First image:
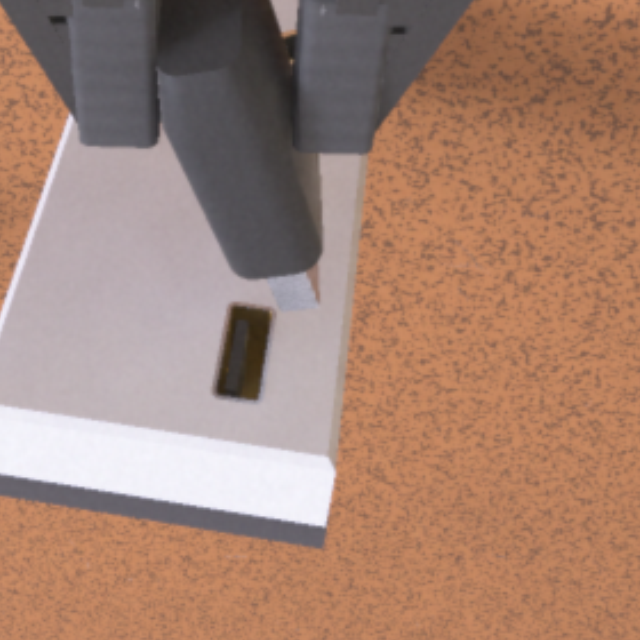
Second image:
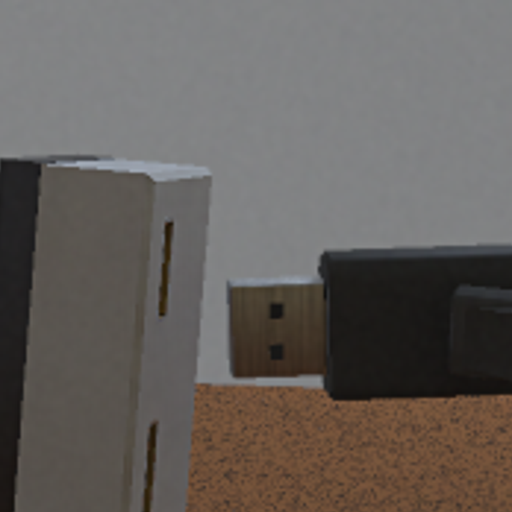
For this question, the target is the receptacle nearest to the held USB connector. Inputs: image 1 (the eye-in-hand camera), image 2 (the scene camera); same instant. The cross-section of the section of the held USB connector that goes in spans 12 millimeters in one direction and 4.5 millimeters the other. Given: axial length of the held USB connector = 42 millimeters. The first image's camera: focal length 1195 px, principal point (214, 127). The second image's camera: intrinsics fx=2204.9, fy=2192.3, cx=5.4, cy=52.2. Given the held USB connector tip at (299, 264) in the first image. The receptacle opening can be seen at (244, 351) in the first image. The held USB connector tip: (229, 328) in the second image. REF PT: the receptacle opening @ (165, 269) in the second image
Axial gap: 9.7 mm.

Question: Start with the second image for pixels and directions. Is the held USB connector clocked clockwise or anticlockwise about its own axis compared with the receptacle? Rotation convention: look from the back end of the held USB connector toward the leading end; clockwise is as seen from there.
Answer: Anticlockwise
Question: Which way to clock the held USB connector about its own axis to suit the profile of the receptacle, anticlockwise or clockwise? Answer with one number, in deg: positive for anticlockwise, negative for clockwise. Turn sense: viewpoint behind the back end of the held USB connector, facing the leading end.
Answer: -7.7
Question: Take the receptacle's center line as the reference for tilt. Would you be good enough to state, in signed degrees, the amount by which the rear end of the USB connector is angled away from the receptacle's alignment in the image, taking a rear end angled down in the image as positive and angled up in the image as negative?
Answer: -7.9°
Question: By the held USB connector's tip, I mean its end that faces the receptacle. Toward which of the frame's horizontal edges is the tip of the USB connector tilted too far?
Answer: Toward the bottom edge
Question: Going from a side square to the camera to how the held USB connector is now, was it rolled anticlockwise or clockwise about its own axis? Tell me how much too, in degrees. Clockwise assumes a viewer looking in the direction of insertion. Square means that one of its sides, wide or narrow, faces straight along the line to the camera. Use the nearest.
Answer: 13.6° anticlockwise
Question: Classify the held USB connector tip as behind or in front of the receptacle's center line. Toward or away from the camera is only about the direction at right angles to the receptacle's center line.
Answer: In front
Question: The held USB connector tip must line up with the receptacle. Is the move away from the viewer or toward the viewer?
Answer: Away
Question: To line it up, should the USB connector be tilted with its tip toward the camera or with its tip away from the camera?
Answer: Tilt it 14.4° with its tip away from the camera.
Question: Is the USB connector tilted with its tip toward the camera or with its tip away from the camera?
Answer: It's tilted 14.4° with its tip toward the camera.
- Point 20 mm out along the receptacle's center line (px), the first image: (250, 246)
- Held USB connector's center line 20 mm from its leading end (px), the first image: (258, 161)
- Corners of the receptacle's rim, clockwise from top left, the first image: (231, 304), (273, 310), (258, 401), (214, 394)
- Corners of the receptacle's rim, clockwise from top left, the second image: (165, 222), (172, 221), (165, 316), (157, 319)
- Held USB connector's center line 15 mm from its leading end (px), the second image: (348, 324)
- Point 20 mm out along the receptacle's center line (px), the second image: (319, 285)
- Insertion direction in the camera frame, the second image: [-0.96, -0.07, 0.27]
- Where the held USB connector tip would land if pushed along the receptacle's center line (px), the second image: (153, 320)
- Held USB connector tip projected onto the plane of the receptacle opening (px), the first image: (293, 313)
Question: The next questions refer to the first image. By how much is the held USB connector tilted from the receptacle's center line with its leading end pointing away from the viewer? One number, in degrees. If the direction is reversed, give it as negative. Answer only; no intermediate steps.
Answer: 5.8
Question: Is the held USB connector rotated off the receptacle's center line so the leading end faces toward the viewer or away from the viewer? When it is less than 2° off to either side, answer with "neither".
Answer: Away
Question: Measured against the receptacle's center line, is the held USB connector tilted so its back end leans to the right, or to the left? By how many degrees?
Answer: 15.4° left
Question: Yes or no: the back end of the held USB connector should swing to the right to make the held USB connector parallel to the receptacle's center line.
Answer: Yes
